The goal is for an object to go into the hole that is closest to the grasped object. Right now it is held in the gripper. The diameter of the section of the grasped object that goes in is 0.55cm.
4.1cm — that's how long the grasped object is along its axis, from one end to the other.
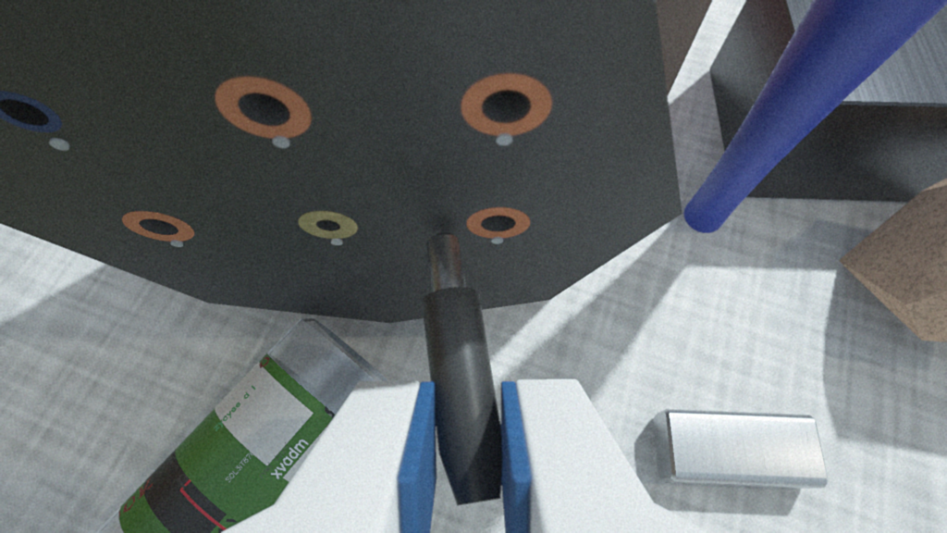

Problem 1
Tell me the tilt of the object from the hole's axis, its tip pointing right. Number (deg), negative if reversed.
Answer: -8
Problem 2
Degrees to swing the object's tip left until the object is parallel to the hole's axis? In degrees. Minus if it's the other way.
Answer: -8
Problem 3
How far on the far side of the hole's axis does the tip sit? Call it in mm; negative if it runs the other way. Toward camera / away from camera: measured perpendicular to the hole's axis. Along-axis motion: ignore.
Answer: 2.4
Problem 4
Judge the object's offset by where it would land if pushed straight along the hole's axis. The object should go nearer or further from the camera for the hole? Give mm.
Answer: Nearer, 2.4 mm.
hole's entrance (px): (498, 223)
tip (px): (442, 238)
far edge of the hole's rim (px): (497, 231)
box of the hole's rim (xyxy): [480, 214, 515, 231]
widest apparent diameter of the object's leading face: 23 px
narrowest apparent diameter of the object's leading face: 10 px
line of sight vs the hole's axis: 61 degrees
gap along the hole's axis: 1.4 mm
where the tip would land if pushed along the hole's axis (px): (442, 230)
